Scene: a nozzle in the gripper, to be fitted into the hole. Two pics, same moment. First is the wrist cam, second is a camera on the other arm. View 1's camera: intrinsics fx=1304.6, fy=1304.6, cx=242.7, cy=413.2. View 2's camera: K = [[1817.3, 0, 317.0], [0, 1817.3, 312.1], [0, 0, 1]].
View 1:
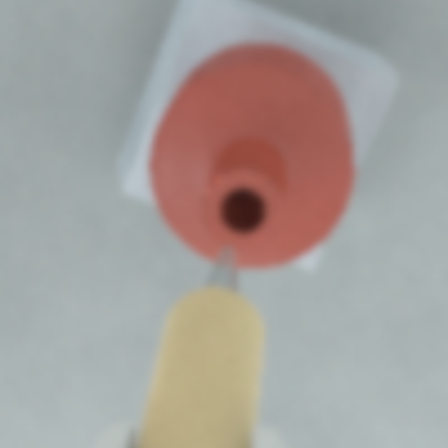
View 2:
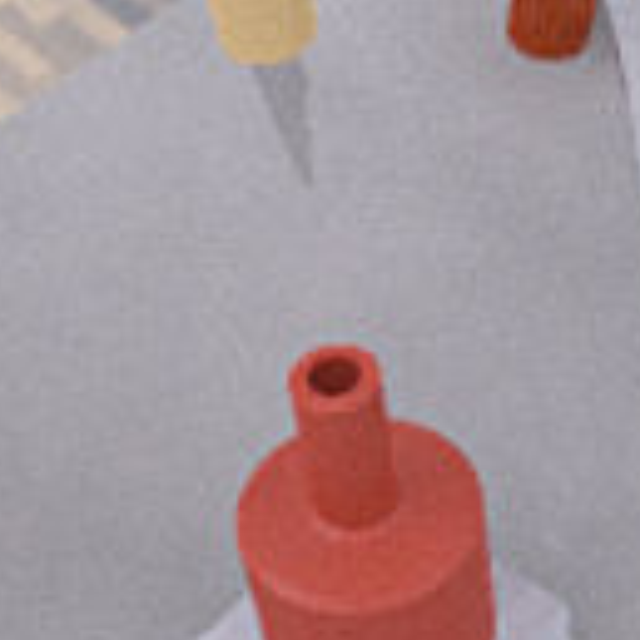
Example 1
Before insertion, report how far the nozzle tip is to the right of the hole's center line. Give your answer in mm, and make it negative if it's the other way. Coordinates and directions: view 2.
+1.2
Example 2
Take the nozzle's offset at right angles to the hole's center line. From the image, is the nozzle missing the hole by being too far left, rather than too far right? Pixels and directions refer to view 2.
No
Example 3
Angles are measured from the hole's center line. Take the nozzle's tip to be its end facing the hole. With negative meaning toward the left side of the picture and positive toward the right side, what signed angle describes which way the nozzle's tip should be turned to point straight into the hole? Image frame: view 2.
-2.7°
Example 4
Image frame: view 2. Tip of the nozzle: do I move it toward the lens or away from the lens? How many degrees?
Toward the lens, 5.2°
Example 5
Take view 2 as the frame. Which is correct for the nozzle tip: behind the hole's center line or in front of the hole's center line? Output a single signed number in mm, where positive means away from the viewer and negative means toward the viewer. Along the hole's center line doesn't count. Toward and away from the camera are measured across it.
+3.0
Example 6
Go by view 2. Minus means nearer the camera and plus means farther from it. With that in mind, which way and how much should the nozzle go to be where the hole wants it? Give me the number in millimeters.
-3.0 mm
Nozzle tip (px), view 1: (228, 250)
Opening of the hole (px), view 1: (242, 210)
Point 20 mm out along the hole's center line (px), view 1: (236, 241)
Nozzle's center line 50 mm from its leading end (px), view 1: (202, 407)
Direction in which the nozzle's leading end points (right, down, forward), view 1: [0.05, -0.49, 0.87]
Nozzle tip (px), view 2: (307, 183)
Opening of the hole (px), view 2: (334, 375)
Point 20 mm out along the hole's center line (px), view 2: (317, 283)
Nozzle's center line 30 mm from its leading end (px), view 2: (267, 25)
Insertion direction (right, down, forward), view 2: [0.13, 0.71, 0.70]
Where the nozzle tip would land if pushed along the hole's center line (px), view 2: (338, 360)
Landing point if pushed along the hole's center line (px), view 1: (240, 193)
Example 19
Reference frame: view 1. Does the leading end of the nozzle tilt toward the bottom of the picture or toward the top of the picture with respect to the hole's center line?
Up
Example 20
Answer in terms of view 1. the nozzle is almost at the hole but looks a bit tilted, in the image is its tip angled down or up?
its tip is angled up.
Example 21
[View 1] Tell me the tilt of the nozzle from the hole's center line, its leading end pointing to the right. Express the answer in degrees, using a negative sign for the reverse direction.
0.0
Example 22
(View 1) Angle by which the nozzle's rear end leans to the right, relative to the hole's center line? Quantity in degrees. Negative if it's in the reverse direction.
0.0
